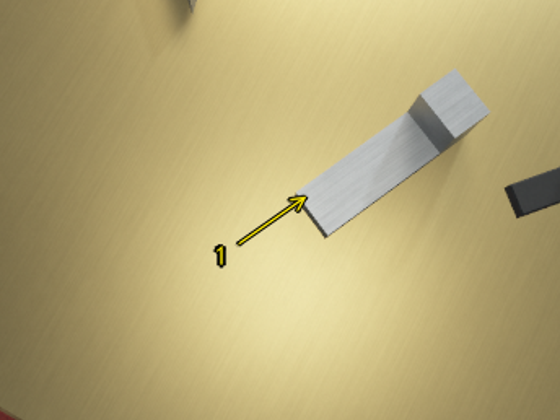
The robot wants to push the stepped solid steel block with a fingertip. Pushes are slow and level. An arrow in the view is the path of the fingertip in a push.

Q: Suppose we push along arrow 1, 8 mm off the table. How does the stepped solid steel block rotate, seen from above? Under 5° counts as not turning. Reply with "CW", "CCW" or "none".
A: none
